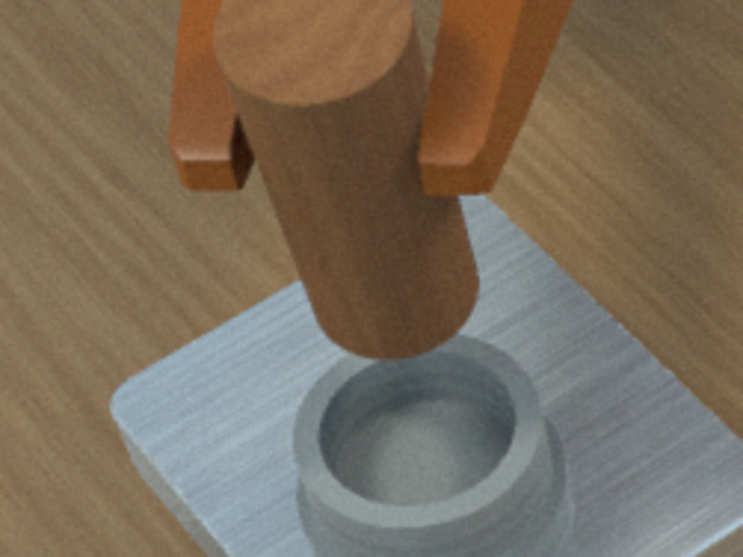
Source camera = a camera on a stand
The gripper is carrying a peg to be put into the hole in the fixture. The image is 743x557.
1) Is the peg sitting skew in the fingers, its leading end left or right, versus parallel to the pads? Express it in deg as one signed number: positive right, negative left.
0
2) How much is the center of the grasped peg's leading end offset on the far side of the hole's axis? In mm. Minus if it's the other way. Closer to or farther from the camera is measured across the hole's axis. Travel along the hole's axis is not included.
+6.3
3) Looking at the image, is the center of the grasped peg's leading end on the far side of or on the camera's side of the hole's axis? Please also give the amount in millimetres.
6.3 mm to the far side
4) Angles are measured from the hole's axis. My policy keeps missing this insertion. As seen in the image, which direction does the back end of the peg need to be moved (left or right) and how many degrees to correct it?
Right, 2 degrees
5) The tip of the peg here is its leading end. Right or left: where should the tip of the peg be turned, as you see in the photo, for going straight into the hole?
left
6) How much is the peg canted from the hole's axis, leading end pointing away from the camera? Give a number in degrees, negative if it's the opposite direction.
+6
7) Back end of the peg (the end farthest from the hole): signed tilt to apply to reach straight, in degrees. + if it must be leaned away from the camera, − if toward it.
6°
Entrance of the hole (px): [417, 426]
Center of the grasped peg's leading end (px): [395, 289]
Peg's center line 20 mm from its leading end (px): [364, 190]
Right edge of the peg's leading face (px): [477, 268]
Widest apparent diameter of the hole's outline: 199 px
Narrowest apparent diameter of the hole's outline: 152 px
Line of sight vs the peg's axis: 38 degrees
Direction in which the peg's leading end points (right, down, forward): [0.05, 0.42, 0.90]
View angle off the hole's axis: 41 degrees
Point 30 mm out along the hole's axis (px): [376, 271]
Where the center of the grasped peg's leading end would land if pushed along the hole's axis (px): [420, 389]
